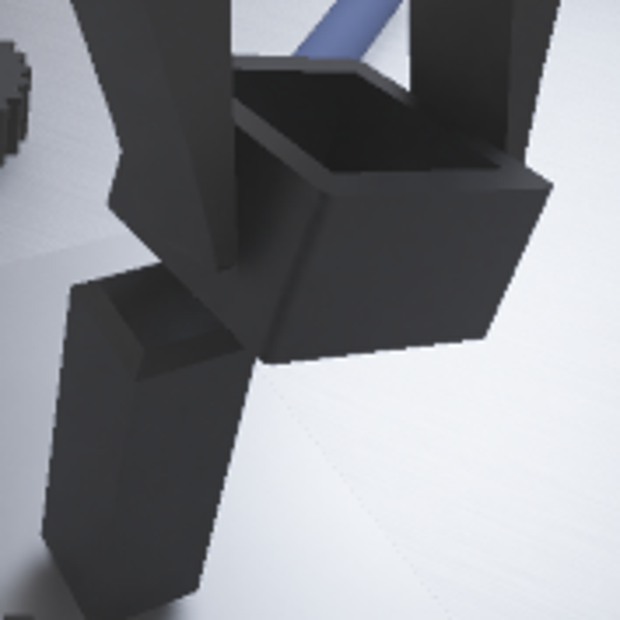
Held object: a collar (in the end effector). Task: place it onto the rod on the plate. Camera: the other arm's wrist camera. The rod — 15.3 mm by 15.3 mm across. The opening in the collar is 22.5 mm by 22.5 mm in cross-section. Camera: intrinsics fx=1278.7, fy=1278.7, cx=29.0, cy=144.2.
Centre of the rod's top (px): (165, 301)
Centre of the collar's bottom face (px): (290, 269)
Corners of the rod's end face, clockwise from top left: (96, 279), (184, 256), (237, 323), (144, 350)
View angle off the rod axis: 47 deg
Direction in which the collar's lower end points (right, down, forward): [-0.23, 0.89, 0.41]
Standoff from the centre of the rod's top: 5 mm
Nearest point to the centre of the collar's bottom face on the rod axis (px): (172, 264)
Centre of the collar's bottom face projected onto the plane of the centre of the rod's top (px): (280, 306)

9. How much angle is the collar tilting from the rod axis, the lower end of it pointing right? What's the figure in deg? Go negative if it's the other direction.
-6

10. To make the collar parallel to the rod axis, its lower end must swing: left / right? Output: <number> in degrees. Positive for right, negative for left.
6

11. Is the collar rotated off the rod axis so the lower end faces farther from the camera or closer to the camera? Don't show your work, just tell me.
Closer

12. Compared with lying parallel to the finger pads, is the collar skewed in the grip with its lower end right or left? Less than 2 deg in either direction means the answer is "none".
Left

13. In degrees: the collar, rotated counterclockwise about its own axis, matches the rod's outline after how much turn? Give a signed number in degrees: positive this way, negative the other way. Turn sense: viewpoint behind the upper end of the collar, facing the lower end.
-1

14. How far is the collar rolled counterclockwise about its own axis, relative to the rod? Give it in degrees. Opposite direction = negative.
1

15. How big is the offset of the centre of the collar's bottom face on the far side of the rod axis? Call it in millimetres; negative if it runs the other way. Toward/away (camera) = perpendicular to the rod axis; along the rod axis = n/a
3

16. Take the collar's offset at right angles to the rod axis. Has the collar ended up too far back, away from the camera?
Yes
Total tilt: 16 deg
